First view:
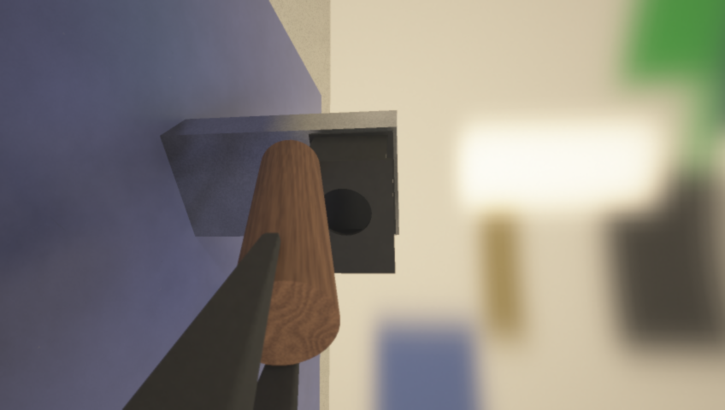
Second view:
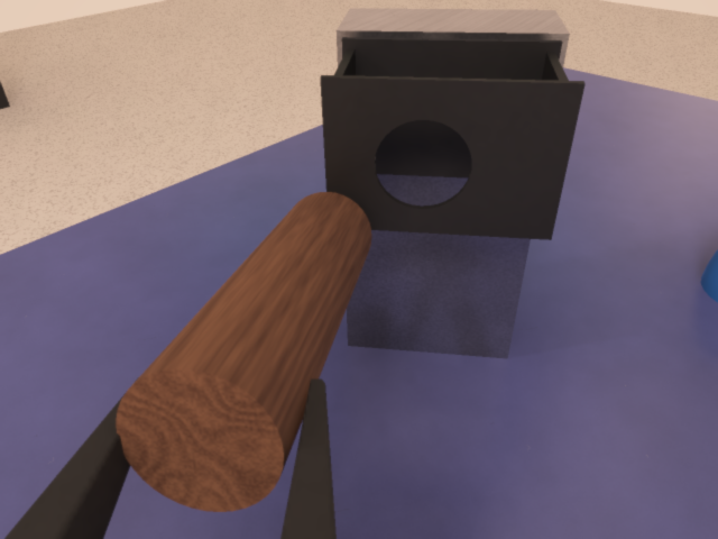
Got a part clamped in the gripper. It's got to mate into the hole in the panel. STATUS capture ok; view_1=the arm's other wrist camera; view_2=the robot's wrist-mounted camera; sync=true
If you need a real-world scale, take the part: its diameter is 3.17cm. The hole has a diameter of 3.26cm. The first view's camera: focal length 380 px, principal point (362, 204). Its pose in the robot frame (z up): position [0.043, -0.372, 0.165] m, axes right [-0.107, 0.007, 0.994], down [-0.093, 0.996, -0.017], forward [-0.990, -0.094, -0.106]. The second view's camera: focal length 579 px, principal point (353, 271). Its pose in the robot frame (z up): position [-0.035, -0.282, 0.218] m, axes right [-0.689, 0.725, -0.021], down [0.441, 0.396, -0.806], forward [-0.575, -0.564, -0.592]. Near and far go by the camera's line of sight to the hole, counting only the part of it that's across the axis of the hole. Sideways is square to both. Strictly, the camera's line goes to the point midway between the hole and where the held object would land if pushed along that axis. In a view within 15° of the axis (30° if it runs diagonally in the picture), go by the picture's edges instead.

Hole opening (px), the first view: (344, 212)
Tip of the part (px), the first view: (290, 167)
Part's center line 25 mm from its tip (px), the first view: (289, 187)
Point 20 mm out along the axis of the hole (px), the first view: (339, 232)
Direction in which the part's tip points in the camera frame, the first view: [-0.15, -0.47, 0.87]
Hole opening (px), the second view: (422, 166)
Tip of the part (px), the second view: (328, 234)
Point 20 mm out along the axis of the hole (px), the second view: (419, 195)
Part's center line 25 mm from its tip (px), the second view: (312, 259)
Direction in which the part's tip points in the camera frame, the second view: [0.16, -0.38, 0.91]
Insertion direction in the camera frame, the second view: [0.14, -0.59, 0.80]
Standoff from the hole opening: 5 mm
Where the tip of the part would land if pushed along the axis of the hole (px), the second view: (330, 227)
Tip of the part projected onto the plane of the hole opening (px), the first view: (292, 164)

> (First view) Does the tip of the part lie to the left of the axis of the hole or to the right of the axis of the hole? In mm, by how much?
37 mm left

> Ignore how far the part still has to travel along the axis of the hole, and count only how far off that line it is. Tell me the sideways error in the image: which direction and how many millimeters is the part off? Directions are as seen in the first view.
Left, 37 mm

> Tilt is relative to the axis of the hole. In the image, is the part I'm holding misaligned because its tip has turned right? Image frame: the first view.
No

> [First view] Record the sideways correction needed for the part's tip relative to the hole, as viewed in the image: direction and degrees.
Right, 11°

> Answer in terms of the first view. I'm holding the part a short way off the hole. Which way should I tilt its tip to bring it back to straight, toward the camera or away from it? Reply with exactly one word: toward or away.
toward

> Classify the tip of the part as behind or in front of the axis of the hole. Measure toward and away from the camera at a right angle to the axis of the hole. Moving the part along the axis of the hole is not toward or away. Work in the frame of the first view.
In front

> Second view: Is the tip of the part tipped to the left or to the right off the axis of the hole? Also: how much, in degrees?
4 degrees right
